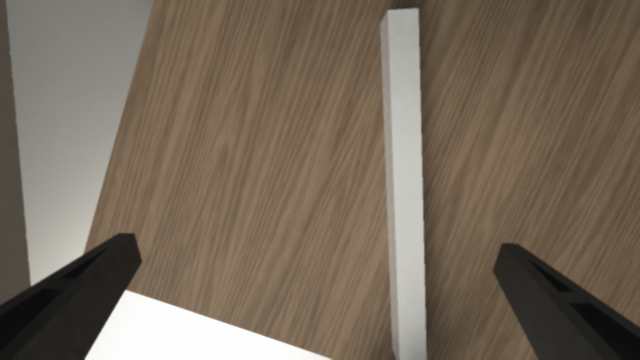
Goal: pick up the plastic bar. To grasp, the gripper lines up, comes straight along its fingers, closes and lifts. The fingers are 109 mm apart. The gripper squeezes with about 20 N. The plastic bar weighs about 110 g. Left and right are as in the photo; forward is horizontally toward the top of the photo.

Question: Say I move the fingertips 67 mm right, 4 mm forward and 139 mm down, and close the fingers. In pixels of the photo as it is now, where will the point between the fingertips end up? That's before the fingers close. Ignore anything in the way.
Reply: (415, 178)

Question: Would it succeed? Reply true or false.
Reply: true

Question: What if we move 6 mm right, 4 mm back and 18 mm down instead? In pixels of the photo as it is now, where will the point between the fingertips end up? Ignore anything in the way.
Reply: (333, 244)

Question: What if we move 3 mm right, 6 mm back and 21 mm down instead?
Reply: (326, 250)
